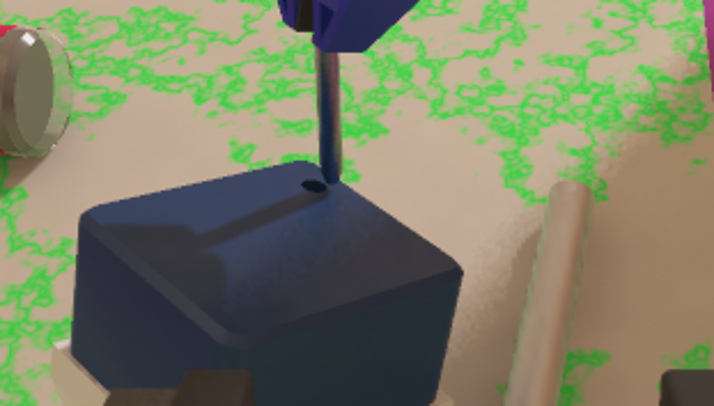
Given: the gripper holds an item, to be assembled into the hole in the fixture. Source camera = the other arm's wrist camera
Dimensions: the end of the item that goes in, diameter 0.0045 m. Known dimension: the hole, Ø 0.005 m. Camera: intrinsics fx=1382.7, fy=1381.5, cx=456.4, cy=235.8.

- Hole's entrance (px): (314, 186)
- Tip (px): (332, 181)
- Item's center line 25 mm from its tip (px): (327, 64)
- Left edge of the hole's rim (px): (301, 184)
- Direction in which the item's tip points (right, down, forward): [-0.01, 0.83, 0.56]
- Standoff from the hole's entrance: 1.5 mm
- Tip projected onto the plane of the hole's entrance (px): (331, 188)
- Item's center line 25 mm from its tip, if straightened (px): (352, 60)
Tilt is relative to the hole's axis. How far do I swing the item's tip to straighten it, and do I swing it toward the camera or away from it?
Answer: 6°, toward the camera
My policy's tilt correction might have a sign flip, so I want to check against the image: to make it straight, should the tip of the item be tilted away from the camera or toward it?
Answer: The tip should be tilted toward the camera.
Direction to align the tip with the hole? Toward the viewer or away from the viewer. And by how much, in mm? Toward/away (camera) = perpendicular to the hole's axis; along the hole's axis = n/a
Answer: Toward, 0.2 mm
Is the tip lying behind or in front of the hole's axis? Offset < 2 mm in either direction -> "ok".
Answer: ok
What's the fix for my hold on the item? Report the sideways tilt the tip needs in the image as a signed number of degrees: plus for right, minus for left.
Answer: -10°
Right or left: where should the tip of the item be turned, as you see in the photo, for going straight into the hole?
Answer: left
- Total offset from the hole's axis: 3.2 mm
